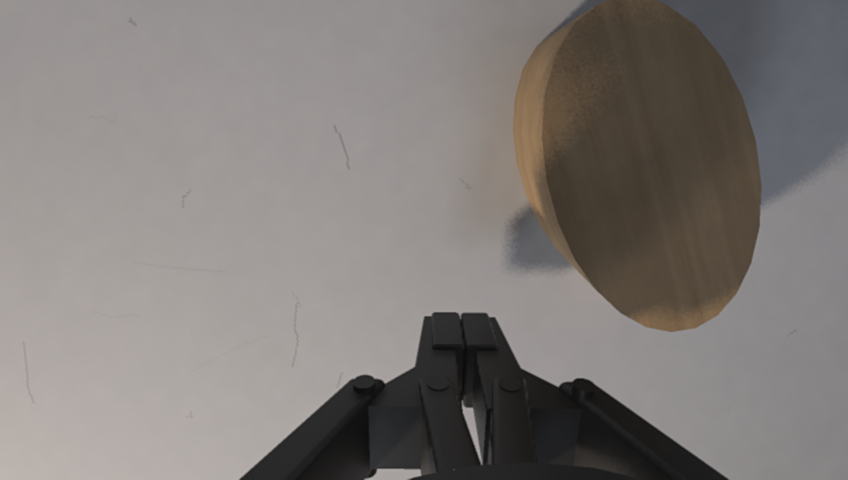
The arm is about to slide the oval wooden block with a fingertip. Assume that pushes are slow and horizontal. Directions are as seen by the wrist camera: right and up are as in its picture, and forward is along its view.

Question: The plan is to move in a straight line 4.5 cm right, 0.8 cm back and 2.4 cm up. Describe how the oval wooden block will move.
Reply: It slides, and turns counterclockwise by about 25° (seen from above).
